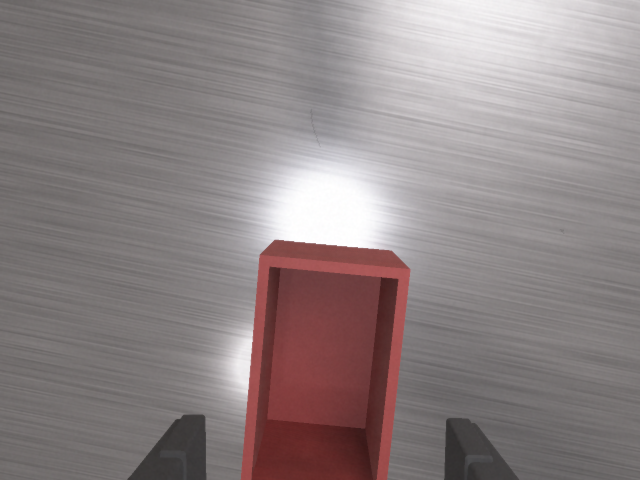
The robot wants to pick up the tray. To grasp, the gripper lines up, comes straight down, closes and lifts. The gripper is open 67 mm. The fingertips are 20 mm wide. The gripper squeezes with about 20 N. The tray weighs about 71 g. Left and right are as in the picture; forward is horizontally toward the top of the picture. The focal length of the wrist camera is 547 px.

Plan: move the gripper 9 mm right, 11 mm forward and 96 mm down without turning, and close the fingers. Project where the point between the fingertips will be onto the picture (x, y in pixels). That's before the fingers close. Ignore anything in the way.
(345, 329)

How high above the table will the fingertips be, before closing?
16 mm

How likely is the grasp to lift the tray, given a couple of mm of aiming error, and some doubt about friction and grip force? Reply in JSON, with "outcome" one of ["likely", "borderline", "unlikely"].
{"outcome": "unlikely"}

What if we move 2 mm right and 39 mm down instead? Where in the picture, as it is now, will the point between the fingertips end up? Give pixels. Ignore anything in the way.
(332, 401)

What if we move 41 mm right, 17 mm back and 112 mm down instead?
(410, 376)

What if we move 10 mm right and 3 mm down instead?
(361, 451)

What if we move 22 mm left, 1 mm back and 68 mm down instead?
(270, 375)
